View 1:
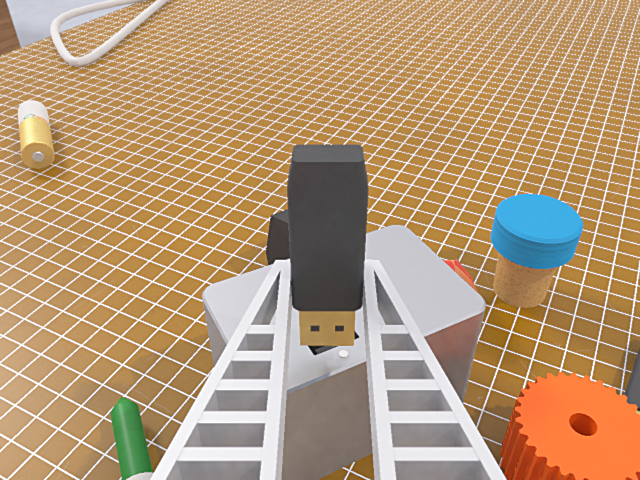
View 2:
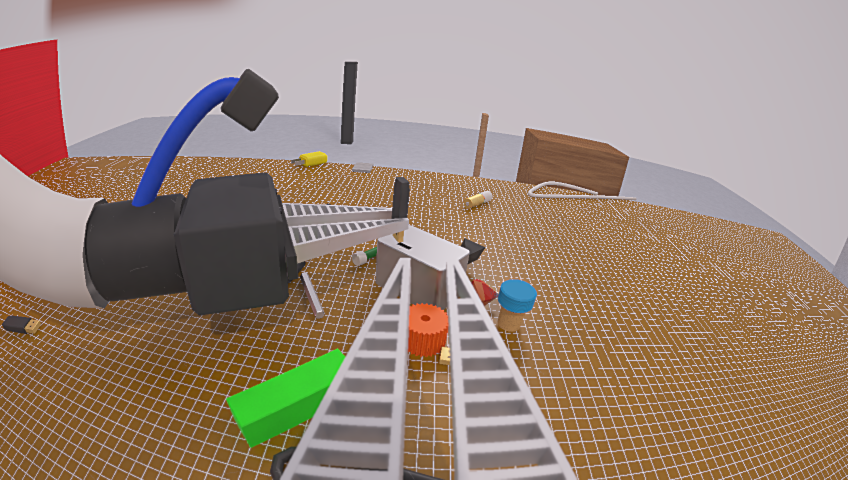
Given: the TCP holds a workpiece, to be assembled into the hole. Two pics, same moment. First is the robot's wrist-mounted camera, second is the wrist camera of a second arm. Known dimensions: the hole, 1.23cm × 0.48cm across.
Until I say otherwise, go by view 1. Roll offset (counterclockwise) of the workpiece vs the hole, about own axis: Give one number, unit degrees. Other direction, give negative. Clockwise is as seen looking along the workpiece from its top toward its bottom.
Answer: -27.9
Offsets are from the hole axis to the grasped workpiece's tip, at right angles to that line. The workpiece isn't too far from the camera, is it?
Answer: No, it isn't.
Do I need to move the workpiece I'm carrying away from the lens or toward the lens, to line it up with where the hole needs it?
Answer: I need to move it away from the lens.
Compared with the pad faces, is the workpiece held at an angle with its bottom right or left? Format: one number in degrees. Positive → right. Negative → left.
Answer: -0.4
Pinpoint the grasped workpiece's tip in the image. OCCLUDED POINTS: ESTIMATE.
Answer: x=326, y=338
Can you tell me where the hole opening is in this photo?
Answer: x=332, y=339
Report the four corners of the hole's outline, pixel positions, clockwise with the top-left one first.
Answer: x=305, y=342, x=350, y=324, x=360, y=337, x=314, y=355
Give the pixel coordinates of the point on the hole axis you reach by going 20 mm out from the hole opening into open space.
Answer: x=333, y=276
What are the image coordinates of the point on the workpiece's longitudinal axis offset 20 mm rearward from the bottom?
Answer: x=327, y=271
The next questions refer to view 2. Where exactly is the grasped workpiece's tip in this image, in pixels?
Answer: x=397, y=238
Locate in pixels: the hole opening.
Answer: x=404, y=245
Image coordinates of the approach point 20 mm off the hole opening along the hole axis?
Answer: x=406, y=222
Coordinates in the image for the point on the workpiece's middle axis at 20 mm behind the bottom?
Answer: x=399, y=214
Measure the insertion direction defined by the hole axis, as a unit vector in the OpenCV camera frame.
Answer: [-0.10, 0.87, 0.48]
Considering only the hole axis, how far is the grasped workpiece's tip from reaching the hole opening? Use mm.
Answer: 6.2 mm
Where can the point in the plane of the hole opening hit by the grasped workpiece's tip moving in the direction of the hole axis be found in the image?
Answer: x=397, y=245
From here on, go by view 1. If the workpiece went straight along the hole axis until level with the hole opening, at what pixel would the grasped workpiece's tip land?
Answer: x=326, y=357
